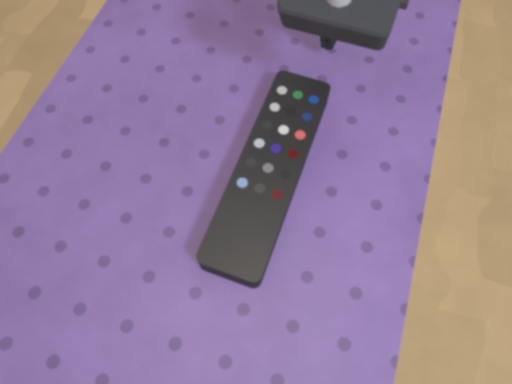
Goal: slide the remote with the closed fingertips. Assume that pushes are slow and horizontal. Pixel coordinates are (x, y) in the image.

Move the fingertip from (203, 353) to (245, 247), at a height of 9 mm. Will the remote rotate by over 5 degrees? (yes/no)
no
